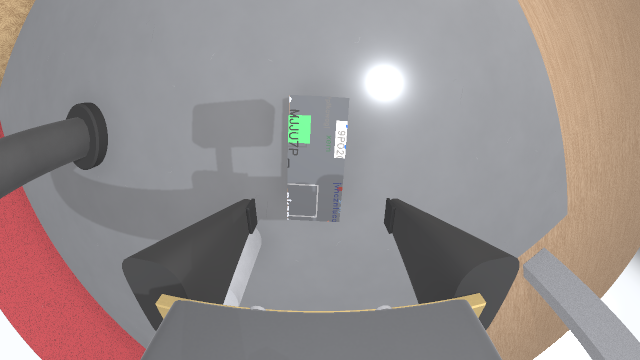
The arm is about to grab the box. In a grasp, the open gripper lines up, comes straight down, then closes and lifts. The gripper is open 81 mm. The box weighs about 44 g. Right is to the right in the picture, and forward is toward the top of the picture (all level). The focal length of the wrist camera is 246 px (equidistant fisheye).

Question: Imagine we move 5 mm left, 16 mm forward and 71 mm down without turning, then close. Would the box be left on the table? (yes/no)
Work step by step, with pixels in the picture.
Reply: Open fingertips: (268, 159) and (360, 158)
Their height above the table: 26 mm
Way in: clear.
The fingers overlap it by 6 mm from their tips.
Width at the pads: 48 mm
Once gripped, the pads press on it head-on.
Weight: about 44 g
Center of mass: (316, 158), 2 mm horizontally from the middle of where it's gripped
The pads can hold that.
Answer: no
